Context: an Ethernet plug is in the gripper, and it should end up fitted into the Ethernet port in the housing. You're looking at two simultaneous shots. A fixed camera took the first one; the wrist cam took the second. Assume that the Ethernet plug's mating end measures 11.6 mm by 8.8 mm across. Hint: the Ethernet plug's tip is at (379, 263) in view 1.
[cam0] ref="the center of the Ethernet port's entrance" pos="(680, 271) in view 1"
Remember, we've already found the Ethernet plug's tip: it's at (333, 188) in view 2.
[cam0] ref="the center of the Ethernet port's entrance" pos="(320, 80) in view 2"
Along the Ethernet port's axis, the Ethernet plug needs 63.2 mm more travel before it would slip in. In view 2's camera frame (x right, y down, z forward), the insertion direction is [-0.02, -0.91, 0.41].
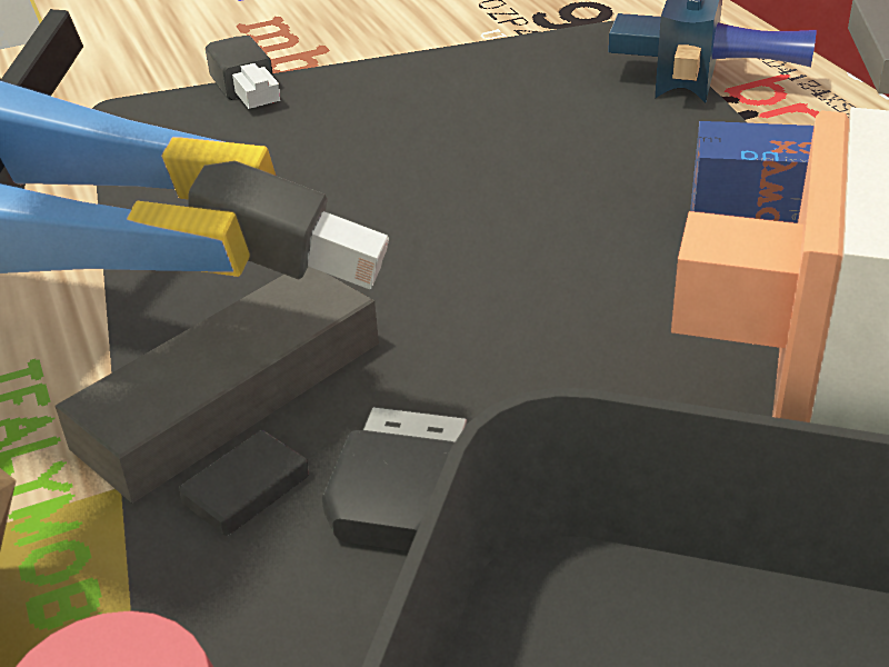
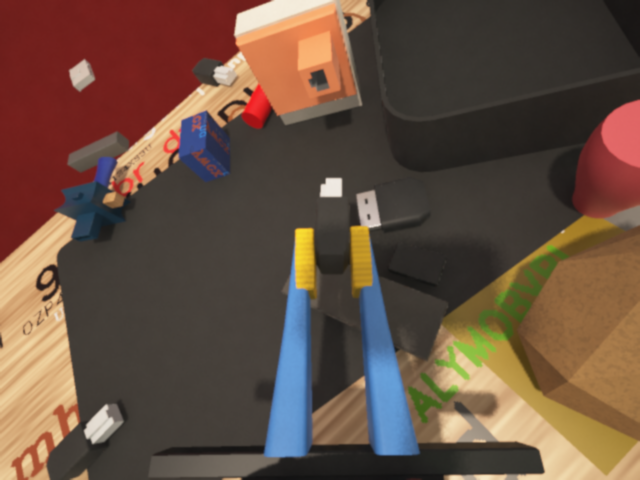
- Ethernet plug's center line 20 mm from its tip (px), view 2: (333, 220)
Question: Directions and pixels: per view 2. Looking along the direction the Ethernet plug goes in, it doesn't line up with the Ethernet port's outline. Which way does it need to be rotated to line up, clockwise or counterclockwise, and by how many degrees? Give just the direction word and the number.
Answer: counterclockwise 15
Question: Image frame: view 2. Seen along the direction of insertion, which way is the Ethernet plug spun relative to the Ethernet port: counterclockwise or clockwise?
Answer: It's spun clockwise.
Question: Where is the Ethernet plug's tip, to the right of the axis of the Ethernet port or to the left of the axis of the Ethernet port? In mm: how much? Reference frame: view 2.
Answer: right, 4.5 mm
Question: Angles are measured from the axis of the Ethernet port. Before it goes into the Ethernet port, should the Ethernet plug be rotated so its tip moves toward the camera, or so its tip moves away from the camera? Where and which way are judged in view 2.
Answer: It should be rotated so its tip moves toward the camera.
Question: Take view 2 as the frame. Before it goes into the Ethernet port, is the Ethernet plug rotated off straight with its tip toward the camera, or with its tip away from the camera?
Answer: It's rotated with its tip away from the camera.
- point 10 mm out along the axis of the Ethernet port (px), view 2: (320, 94)
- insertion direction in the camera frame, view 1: [0.96, 0.14, -0.24]
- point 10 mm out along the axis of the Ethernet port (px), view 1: (630, 265)
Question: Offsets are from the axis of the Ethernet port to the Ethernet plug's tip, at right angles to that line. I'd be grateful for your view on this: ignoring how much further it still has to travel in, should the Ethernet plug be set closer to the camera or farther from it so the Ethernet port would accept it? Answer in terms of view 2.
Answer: closer
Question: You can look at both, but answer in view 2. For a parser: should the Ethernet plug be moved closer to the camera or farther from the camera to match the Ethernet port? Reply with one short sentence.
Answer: It should be moved closer to the camera.
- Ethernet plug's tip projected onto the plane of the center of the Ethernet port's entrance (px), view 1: (675, 301)
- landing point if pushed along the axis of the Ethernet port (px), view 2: (329, 87)
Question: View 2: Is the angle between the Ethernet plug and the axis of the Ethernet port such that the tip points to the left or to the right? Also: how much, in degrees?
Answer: right, 3°
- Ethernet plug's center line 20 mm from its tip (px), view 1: (292, 230)
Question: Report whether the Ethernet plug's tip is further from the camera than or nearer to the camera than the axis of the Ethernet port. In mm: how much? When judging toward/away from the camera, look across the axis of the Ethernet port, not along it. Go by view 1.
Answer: further, 0.3 mm
